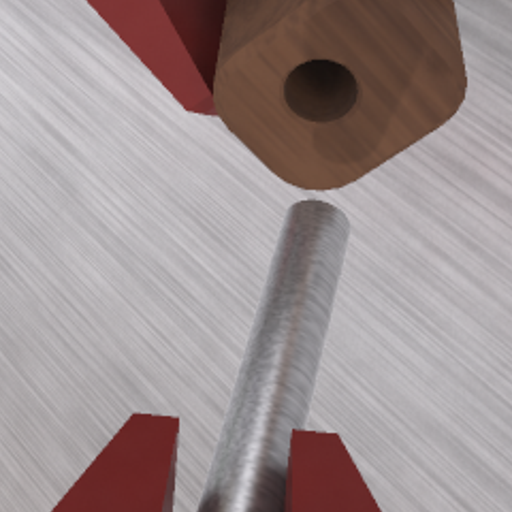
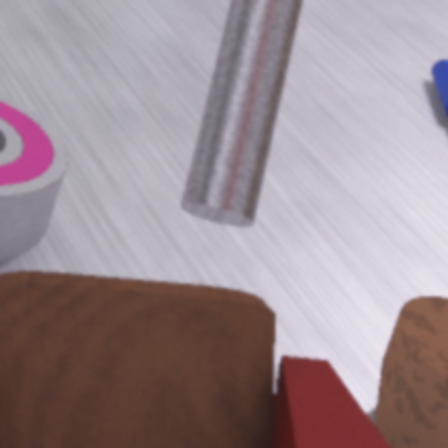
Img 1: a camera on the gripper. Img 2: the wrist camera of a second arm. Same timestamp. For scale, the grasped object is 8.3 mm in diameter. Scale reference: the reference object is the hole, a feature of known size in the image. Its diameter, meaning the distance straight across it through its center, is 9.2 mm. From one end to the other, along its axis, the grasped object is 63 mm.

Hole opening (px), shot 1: (320, 93)
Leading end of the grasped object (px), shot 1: (316, 225)
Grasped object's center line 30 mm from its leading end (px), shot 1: (265, 424)
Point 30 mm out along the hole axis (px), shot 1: (317, 248)
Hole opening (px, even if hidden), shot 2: (141, 295)
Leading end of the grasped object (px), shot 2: (216, 215)
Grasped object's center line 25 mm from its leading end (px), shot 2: (264, 9)
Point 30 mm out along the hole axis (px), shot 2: (160, 19)
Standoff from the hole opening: 10.9 mm
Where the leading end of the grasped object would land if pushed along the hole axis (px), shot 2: (212, 316)
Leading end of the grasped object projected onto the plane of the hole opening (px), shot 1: (318, 173)
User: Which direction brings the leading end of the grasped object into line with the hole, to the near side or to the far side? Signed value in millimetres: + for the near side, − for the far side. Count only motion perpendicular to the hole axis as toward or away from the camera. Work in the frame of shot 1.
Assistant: 12.0
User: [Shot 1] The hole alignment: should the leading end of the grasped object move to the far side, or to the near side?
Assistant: Near side
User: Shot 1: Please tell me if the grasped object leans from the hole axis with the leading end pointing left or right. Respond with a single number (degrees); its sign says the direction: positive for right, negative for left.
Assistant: 9
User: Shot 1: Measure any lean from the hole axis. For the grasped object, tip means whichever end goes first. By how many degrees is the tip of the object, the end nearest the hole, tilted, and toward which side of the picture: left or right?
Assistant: 9° to the right
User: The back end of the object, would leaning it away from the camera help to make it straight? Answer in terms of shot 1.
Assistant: No
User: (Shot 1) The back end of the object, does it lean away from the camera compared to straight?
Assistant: Yes
